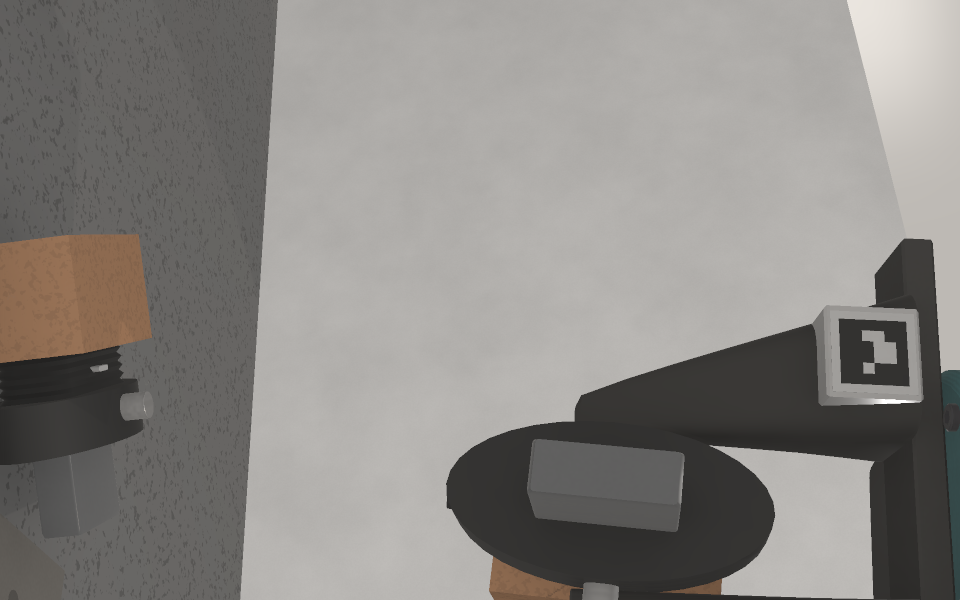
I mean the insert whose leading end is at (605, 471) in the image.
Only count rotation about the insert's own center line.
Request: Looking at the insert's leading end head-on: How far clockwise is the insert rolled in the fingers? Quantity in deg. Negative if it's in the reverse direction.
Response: +4

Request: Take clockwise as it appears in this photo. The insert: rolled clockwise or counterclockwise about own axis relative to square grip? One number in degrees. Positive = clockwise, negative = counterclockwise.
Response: +4
